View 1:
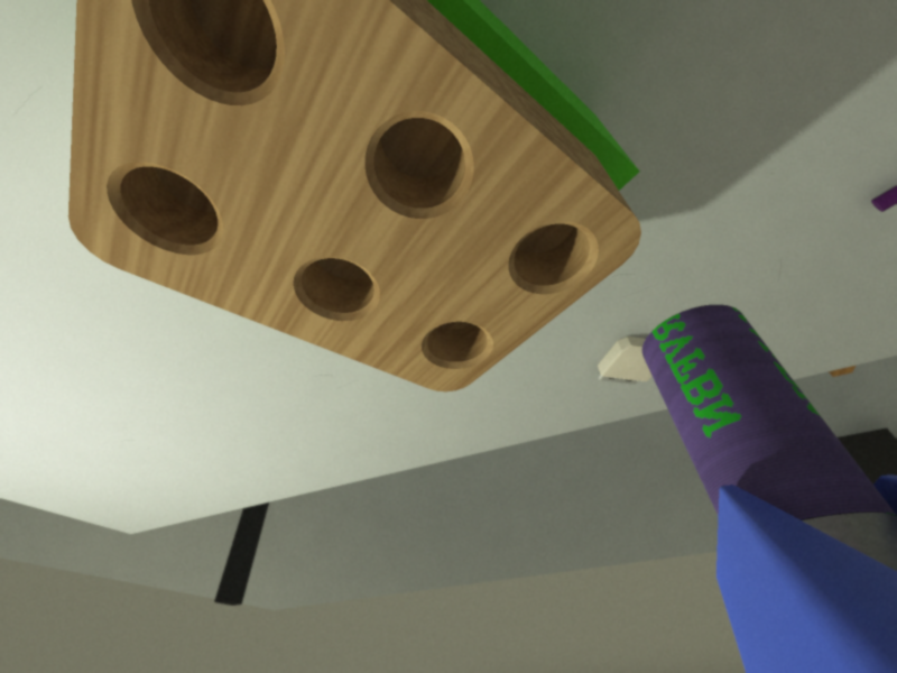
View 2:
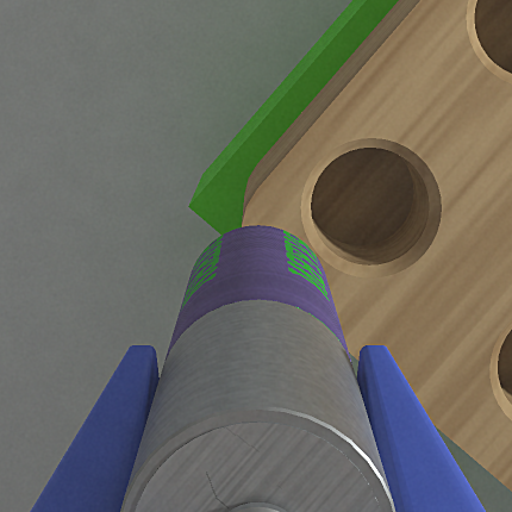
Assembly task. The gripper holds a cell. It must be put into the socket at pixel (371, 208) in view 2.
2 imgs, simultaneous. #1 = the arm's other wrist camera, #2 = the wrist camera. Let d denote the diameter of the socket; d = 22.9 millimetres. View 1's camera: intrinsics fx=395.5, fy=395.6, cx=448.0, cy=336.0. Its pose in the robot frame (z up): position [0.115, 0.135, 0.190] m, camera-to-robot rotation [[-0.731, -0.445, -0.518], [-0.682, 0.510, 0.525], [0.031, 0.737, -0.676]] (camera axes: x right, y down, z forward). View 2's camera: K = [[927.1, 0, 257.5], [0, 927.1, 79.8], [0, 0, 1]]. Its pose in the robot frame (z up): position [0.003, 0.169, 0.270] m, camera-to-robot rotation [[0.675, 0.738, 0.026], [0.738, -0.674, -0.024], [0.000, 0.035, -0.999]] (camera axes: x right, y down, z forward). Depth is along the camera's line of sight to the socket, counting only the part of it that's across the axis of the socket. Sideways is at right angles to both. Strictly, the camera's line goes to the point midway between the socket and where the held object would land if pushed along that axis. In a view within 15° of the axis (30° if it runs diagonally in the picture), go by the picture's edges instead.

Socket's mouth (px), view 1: [552, 260]
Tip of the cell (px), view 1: [690, 337]
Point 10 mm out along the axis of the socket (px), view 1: [560, 282]
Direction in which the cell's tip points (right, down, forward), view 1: [-0.03, -0.74, 0.68]
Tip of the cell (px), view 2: [257, 294]
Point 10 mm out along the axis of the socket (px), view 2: [378, 217]
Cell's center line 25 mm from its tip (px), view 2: [257, 349]
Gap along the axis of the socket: 39.3 mm
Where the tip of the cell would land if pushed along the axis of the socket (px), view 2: [257, 240]
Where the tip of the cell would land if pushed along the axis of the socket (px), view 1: [630, 237]
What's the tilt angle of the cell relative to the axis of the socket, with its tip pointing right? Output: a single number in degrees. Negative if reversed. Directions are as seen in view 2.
0
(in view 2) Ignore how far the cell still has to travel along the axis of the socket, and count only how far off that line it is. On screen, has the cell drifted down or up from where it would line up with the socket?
Down
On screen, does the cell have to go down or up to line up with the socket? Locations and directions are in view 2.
Up
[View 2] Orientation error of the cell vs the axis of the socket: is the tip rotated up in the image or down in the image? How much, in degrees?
0 degrees
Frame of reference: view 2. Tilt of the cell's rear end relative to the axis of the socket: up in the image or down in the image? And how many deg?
0 degrees
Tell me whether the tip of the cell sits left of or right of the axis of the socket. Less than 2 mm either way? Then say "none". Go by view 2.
Left
